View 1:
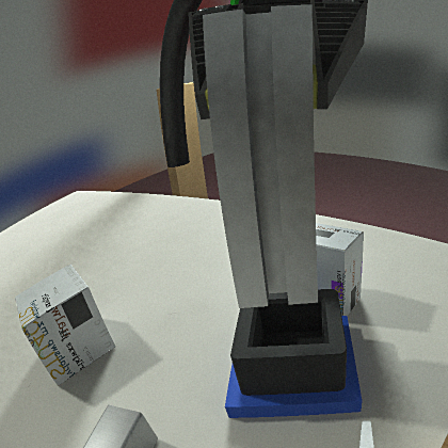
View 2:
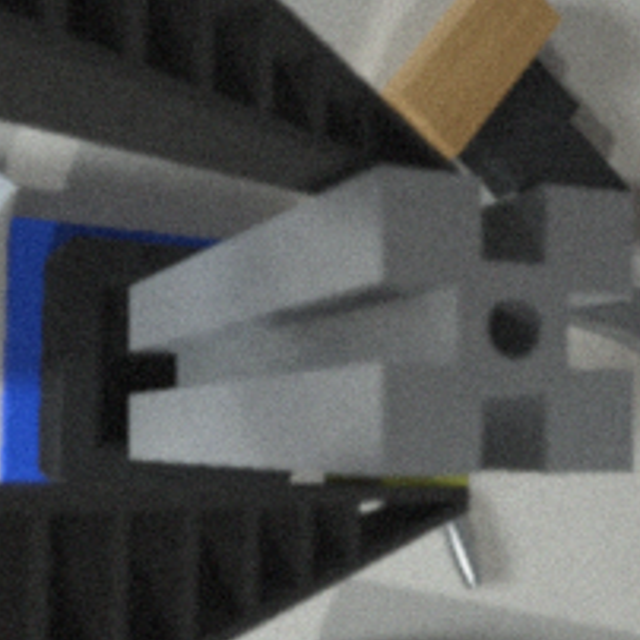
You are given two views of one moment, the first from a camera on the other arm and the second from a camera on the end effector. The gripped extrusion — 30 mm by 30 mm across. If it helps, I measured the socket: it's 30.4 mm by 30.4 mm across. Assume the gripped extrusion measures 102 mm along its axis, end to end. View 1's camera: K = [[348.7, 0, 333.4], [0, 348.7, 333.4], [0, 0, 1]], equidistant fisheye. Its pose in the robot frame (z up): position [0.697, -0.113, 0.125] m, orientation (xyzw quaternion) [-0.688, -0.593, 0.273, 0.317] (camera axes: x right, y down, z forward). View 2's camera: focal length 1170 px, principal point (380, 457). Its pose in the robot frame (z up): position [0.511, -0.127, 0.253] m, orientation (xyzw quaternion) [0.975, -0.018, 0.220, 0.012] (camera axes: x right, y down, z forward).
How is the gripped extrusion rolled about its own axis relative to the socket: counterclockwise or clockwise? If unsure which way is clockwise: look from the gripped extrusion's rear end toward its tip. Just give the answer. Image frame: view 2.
counterclockwise
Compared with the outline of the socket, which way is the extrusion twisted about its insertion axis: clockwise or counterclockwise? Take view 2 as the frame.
It's twisted counterclockwise.
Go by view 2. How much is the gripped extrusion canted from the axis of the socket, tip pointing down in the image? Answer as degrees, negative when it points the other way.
0
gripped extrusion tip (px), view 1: (278, 284)
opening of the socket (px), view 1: (288, 319)
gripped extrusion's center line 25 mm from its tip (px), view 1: (273, 227)
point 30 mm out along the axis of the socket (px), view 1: (283, 259)
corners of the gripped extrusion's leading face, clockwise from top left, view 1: (246, 268), (312, 263), (318, 302), (239, 308)
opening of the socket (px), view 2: (183, 366)
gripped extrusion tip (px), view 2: (213, 375)
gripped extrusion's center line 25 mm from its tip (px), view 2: (260, 367)
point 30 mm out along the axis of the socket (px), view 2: (232, 356)
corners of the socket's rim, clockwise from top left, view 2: (107, 281), (260, 295), (255, 446), (103, 441)
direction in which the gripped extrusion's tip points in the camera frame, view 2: [-0.43, -0.02, 0.90]
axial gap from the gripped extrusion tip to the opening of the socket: 19 mm
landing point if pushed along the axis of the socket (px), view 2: (184, 379)
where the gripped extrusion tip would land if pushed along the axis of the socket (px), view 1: (282, 320)
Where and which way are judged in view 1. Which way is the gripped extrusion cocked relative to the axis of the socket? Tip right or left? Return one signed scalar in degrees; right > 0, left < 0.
0
